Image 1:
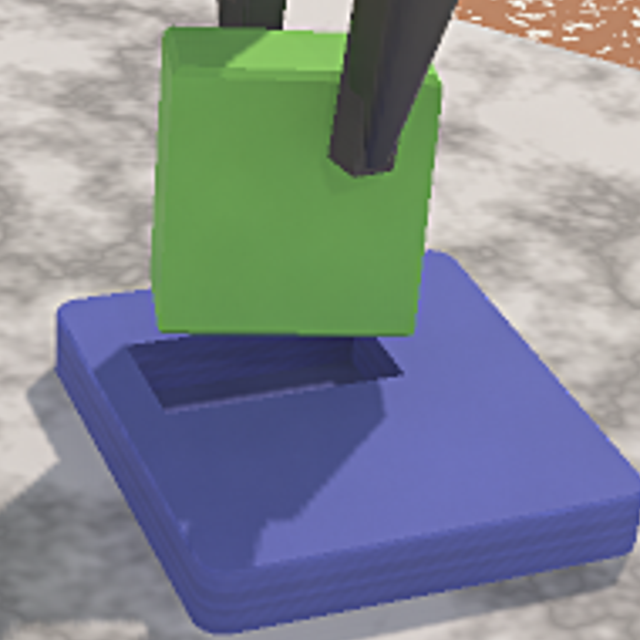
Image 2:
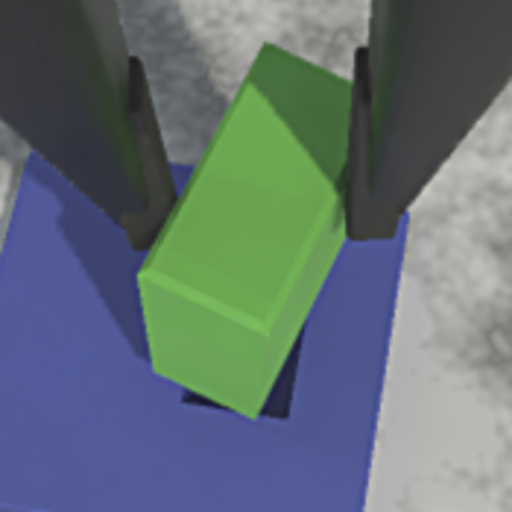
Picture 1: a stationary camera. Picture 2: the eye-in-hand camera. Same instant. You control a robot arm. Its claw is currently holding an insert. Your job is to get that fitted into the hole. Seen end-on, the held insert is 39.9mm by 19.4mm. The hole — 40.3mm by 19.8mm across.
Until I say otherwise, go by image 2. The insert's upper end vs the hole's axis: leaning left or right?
Right
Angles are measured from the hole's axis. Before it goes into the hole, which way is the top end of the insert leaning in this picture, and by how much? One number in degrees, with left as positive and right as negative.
-4°
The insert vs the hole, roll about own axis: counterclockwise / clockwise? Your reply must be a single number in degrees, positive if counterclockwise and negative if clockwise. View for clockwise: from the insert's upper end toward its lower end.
-15
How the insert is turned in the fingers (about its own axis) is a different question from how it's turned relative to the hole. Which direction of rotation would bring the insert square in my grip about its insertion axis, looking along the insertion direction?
Counterclockwise
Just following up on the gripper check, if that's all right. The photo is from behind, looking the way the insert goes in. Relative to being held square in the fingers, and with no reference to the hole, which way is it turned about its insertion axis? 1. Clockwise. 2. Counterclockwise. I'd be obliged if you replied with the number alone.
1
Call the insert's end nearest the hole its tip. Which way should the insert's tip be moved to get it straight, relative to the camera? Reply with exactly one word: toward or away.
toward
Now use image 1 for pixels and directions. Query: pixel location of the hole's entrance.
[265, 360]
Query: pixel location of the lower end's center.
[279, 311]
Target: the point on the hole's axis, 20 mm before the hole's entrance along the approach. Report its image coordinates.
[274, 252]
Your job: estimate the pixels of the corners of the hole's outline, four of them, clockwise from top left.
[125, 345], [356, 311], [405, 375], [166, 413]
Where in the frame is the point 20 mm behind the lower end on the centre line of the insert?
[289, 194]
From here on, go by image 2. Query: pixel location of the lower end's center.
[254, 300]
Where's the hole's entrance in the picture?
[253, 309]
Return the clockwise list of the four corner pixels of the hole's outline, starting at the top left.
[221, 205], [323, 221], [288, 420], [180, 402]
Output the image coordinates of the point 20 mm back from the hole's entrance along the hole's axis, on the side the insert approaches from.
[249, 259]
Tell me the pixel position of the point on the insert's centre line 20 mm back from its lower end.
[259, 252]
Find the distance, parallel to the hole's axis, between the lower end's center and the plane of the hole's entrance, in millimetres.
8.5 mm
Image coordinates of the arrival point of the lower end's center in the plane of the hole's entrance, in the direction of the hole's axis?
[255, 320]
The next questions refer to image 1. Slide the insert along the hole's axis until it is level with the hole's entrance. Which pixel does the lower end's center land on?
[275, 356]
